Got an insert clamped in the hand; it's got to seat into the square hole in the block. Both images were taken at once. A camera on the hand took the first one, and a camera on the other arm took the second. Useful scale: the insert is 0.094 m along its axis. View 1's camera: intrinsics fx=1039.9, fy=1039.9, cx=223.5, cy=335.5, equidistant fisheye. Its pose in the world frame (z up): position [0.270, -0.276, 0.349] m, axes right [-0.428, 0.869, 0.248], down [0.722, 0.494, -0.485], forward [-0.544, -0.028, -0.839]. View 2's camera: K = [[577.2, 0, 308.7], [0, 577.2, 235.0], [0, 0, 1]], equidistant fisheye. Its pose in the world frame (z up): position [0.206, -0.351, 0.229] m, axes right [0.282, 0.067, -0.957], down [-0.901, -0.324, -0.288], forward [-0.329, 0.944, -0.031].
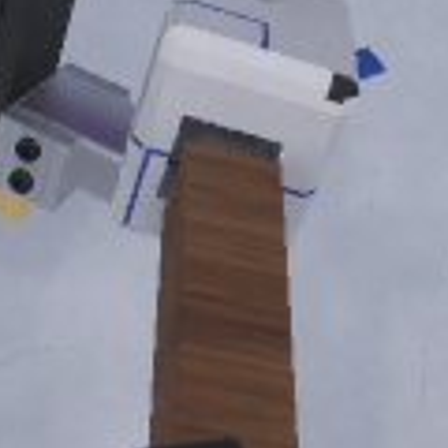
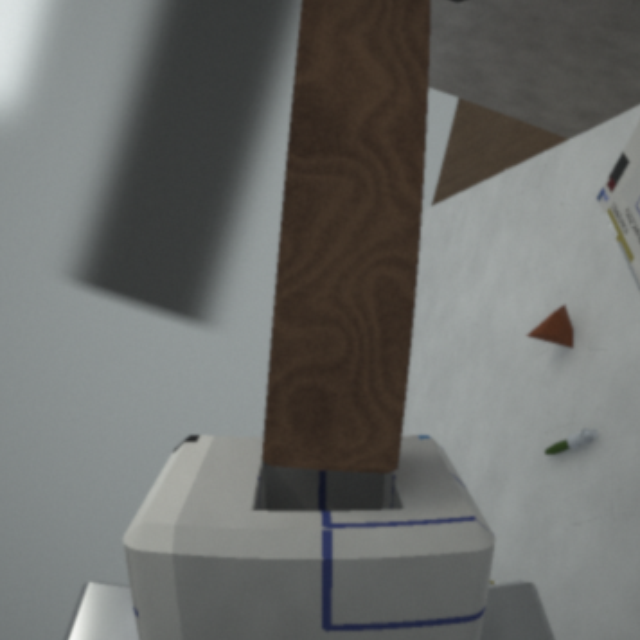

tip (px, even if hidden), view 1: (220, 184)
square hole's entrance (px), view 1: (218, 171)
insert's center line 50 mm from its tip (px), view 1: (219, 424)
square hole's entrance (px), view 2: (326, 478)
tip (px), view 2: (327, 452)
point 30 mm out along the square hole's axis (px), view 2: (328, 246)
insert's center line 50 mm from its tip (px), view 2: (358, 68)
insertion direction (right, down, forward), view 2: [0.00, 1.00, 0.02]
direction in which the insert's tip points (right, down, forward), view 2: [-0.08, 0.99, -0.06]
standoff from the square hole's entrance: 0.35 cm
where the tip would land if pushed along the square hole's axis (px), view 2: (326, 477)
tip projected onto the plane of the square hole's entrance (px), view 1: (221, 172)

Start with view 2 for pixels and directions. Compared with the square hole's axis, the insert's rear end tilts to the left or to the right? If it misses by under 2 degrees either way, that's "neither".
right

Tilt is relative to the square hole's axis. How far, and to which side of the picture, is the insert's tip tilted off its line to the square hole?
5° to the left

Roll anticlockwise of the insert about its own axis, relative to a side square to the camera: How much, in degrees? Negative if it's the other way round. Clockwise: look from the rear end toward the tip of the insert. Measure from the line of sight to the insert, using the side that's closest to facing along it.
4

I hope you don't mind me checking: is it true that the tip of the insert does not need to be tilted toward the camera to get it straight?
Yes

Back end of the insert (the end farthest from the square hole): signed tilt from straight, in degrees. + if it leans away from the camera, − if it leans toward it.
5°

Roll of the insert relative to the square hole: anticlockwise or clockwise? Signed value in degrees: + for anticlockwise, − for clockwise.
0
